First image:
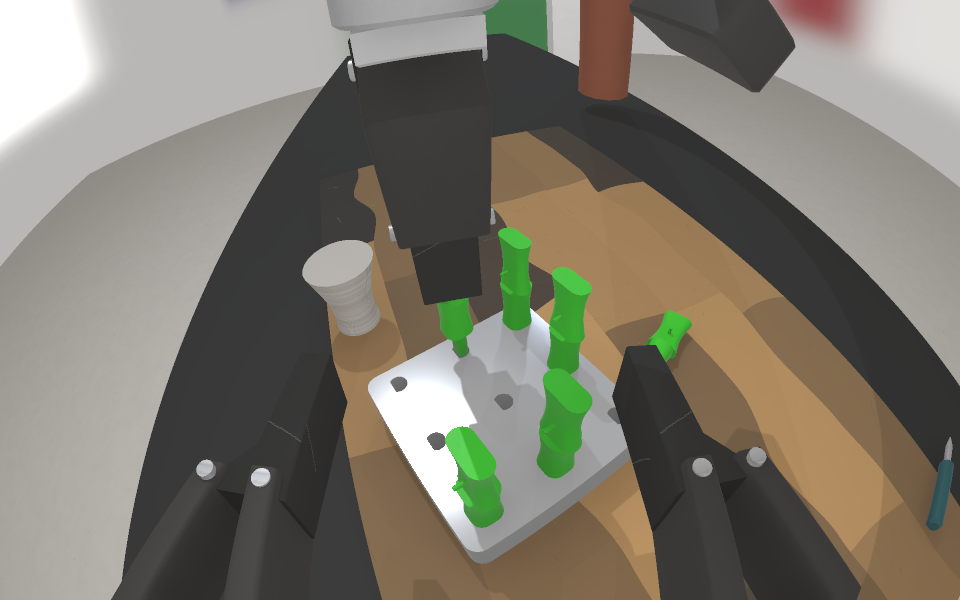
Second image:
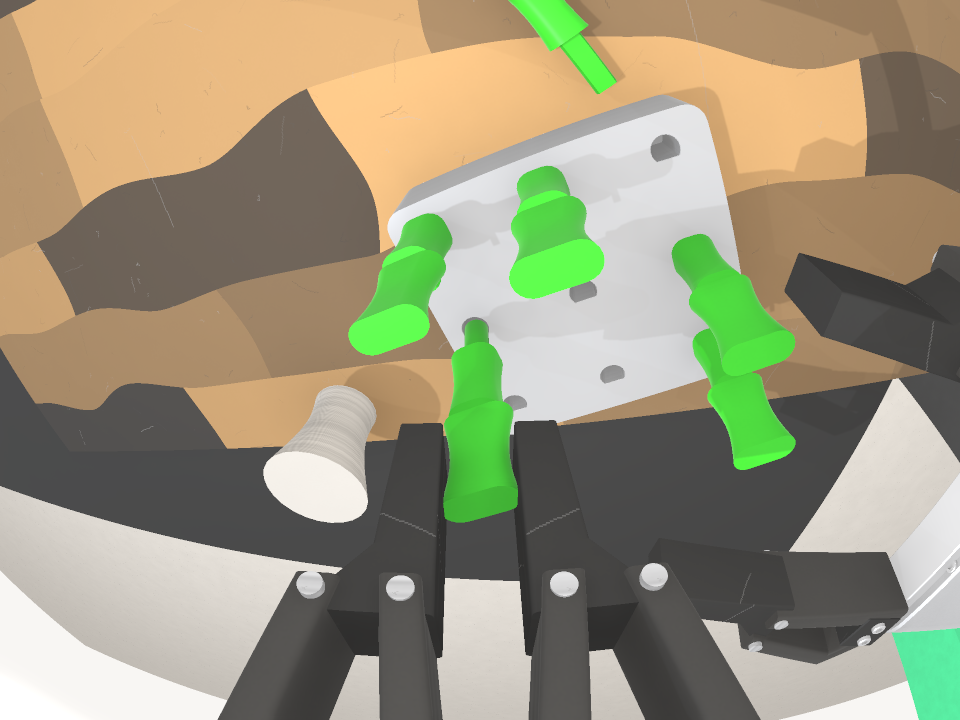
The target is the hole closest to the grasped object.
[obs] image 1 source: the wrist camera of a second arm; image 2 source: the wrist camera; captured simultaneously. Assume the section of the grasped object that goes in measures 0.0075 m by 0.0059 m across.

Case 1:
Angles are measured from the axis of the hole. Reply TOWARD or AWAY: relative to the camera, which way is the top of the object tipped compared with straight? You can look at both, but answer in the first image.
TOWARD
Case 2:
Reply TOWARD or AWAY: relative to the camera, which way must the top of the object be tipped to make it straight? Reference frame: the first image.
AWAY
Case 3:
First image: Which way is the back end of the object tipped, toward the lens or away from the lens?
Toward the lens
